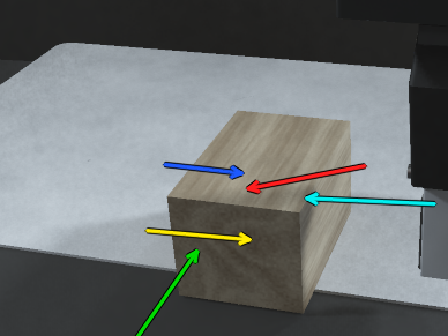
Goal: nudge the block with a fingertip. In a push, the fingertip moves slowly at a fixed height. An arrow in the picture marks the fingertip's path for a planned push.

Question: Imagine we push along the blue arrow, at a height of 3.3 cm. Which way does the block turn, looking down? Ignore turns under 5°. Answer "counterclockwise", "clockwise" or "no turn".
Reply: no turn

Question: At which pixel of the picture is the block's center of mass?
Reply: (268, 204)

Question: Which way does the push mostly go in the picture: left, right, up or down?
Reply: right
